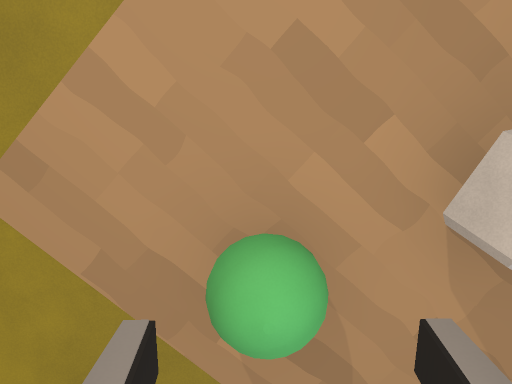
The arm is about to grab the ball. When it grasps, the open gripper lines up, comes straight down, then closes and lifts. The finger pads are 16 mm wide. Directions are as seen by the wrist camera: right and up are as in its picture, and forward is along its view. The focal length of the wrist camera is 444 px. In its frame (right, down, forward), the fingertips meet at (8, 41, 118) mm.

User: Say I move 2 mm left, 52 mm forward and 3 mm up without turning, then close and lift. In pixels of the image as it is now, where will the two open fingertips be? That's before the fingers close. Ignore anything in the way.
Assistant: (182, 291) and (362, 290)

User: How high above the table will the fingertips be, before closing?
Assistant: 25 mm

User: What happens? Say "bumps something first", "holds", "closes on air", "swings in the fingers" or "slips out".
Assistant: holds

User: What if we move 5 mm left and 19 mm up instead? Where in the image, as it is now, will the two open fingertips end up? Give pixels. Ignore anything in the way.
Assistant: (137, 273) and (397, 272)

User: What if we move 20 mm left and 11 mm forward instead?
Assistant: (97, 333) and (335, 332)

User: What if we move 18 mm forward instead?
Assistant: (170, 326) and (395, 324)

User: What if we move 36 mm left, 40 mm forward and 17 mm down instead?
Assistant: (80, 354) and (274, 353)

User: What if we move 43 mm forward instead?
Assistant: (183, 305) and (373, 304)

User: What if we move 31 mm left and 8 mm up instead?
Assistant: (40, 315) and (300, 314)
